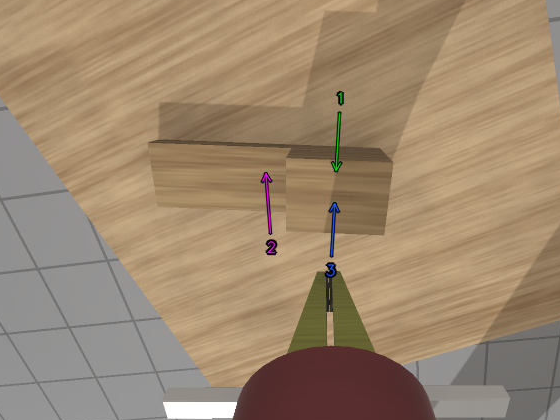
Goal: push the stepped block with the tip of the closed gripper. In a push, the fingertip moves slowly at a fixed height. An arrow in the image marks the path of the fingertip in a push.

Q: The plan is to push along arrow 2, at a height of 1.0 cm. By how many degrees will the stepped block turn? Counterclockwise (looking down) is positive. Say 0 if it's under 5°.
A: -31
